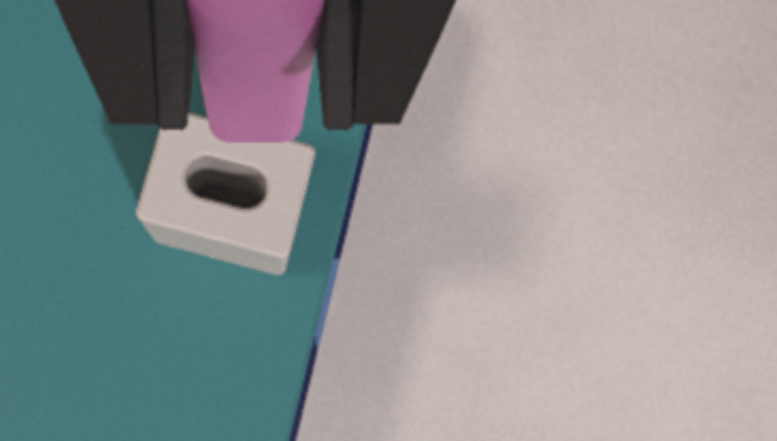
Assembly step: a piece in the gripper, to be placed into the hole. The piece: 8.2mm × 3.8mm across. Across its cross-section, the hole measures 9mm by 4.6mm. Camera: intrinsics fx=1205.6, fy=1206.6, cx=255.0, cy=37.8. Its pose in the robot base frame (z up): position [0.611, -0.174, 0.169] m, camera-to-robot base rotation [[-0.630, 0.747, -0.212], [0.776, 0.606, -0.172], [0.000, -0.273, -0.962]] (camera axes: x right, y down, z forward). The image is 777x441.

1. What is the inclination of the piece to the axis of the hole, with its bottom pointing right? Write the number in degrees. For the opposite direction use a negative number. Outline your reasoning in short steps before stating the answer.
Bottom at [255, 121]
30 mm back along its center line: [255, 23]
If it were straight, that would be at [255, 23]
The difference has a component of 0.0 px left
At about 15.83 px/mm, that's 0.0 / 15.83 = 0.0 mm
Its tail end leans asin(0.0 / 30) = 0° that way
So: 0
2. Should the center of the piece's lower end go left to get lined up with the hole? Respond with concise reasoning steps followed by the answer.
Bottom at [255, 121], hole at [226, 181]
Gap along the axis ≈ 25.4 mm
Pushed straight in, it lands at [255, 170]
Its miss has a component of 29.1 px right
Scale that way ≈ 9.32 px/mm
Offset = 29.1 / 9.32 = 3.1 mm
So: yes
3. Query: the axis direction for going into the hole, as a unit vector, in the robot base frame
[0.00, 0.00, -1.00]
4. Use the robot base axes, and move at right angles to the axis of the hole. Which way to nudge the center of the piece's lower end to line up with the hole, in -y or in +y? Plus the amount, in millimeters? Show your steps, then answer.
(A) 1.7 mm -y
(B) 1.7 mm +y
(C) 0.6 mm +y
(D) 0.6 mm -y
Move right ≈ -3.1 mm, along [-0.63, 0.78, 0.00]
Move down in the image ≈ 1.2 mm, along [0.78, 0.63, 0.00]
y: -3.1 × 0.78 + 1.2 × 0.63 = -1.7 mm
So: A
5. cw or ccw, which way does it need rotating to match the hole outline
cw
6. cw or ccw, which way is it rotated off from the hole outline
ccw
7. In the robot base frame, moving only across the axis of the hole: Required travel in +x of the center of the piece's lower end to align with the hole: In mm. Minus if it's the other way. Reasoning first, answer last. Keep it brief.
Move right ≈ -3.1 mm, along [-0.63, 0.78, 0.00]
Move down in the image ≈ 1.2 mm, along [0.78, 0.63, 0.00]
x: -3.1 × -0.63 + 1.2 × 0.78 = 2.9 mm
So: +2.9
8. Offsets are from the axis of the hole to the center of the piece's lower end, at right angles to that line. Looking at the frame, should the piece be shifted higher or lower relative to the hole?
Lower
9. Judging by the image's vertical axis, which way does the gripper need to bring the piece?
Down
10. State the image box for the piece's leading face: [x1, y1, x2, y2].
[209, 100, 301, 142]
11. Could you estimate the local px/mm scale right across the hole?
9.3
